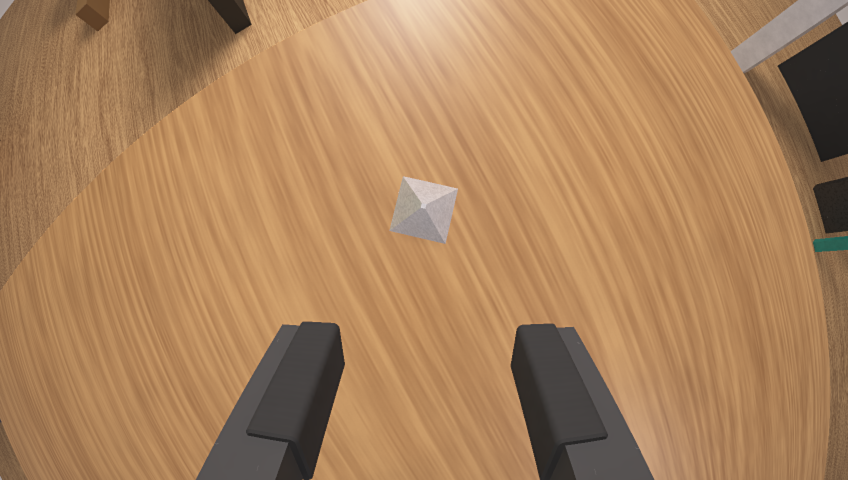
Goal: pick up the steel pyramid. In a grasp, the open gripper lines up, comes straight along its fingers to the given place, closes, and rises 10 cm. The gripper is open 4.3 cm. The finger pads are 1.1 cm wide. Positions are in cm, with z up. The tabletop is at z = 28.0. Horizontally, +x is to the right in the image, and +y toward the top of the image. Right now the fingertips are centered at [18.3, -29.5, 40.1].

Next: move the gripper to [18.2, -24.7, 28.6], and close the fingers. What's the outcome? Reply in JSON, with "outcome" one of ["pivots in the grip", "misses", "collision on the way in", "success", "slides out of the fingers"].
{"outcome": "slides out of the fingers"}

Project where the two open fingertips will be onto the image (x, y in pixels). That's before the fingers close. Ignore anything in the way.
[388, 216] and [463, 216]

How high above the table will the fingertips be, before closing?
0.6 cm
